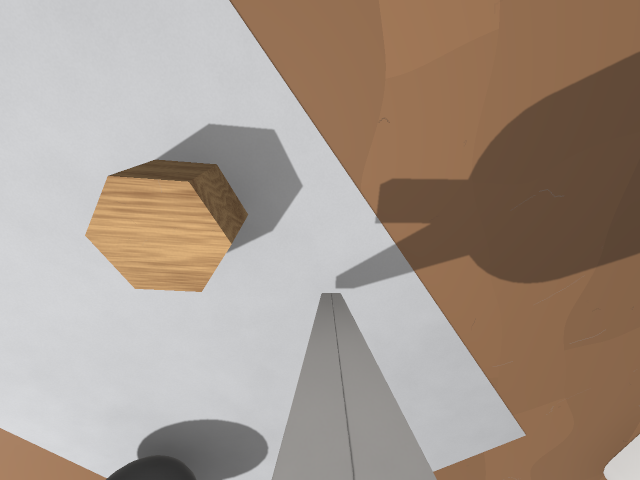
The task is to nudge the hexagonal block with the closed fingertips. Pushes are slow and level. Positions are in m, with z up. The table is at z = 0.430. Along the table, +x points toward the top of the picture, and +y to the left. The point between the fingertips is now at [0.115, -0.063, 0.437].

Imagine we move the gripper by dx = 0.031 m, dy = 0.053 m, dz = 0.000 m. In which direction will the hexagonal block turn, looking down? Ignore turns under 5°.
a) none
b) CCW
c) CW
c

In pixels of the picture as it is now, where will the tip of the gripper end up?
[197, 236]

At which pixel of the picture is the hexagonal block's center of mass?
[177, 223]
